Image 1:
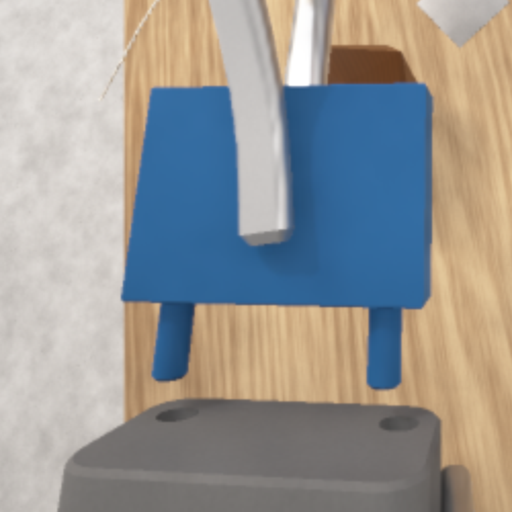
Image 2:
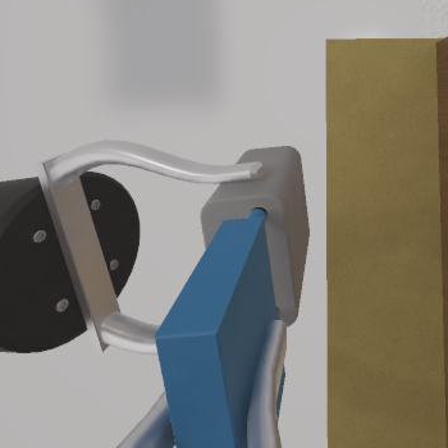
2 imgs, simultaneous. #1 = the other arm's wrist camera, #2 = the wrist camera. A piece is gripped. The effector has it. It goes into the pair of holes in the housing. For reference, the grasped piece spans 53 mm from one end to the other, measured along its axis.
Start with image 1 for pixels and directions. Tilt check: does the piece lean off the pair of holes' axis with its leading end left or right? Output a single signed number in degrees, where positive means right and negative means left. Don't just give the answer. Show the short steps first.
Leading end at (274, 381)
50 mm back along its center line: (294, 107)
If it were straight, that would be at (294, 107)
The difference has a component of 0.6 px right
At about 5.05 px/mm, that's 0.6 / 5.05 = 0.1 mm
Its tail end leans asin(0.1 / 50) = 0° that way
Answer: 0
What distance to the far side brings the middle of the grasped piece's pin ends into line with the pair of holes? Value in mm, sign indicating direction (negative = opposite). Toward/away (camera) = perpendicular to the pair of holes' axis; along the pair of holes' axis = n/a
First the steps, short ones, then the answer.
Image 1: leading end at (274, 381), pair of holes at (285, 418)
Image 2: leading end at (265, 268), pair of holes at (266, 266)
Let g be the gap along the axis, d the offset away from image 1's camera, and s the offset to the right in image 1
s ≈ -2.4 mm
In image 1 it looks 5.8 mm out along the axis: 0.95 g + 0.3 d = 5.8
In image 2 it looks 0.0 mm across the axis (right is positive): 0.74 d + 0.68 s = 0.0
Solving: g = 5.4 mm, d = 2.2 mm
Answer: -2.2
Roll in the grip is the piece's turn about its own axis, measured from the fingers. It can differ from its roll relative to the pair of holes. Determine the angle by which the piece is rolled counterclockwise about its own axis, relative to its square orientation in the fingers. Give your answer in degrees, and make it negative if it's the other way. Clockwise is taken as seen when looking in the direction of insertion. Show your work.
Across its leading end, its midline runs from (154, 377) to (400, 386)
Square in the fingers, that would run from (161, 374) to (397, 390)
So it's rolled about 5° counterclockwise
Answer: 5
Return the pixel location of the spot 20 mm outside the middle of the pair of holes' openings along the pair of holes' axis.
(294, 295)
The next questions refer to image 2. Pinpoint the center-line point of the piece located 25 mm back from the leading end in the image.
(246, 331)
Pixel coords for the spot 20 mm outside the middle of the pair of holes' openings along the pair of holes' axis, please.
(252, 310)
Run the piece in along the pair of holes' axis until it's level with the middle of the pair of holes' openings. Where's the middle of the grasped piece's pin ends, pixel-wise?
(268, 258)
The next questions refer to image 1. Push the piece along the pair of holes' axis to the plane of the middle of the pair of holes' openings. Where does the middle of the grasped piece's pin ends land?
(272, 415)
